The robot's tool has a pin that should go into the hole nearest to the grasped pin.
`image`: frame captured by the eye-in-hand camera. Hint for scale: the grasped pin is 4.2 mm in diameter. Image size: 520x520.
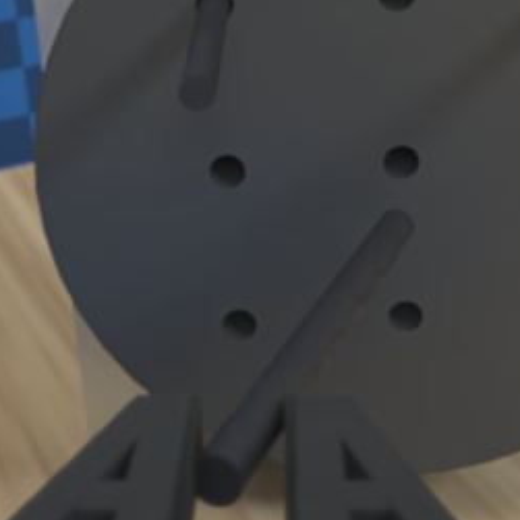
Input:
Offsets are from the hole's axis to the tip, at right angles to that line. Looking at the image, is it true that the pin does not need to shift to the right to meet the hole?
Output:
No
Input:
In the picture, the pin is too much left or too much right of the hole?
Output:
Too much left
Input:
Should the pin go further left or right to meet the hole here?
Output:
right
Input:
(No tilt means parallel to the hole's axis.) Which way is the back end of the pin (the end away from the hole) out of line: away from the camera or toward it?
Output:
Toward it
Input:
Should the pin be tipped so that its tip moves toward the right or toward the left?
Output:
Its tip should move toward the left.
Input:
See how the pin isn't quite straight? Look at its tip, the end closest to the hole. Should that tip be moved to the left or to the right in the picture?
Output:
Left
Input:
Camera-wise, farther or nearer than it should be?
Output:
Nearer
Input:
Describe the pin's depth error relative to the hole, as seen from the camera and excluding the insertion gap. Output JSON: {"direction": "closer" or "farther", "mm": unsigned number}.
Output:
{"direction": "closer", "mm": 7}
